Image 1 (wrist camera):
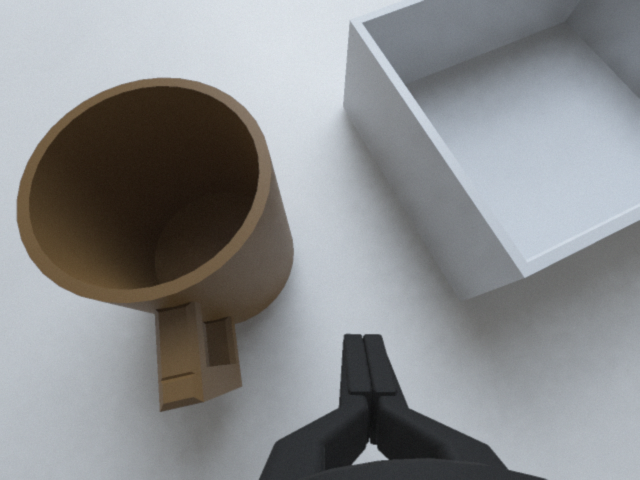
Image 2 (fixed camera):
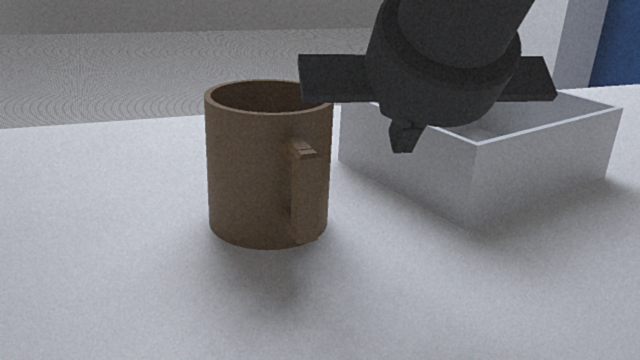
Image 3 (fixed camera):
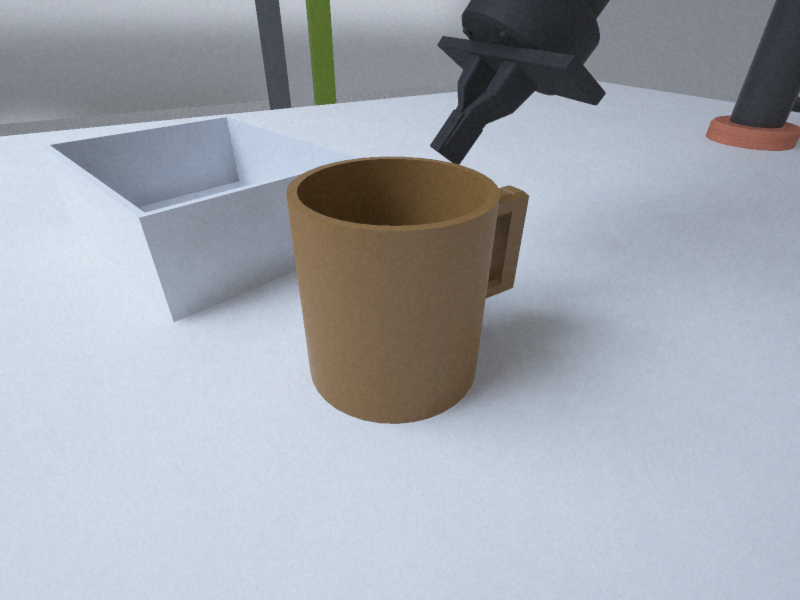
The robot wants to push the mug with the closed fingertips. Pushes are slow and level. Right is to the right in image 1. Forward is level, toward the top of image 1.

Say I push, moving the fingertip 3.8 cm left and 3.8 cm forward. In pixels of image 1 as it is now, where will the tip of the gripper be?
[235, 227]

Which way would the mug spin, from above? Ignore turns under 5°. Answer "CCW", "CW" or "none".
CCW
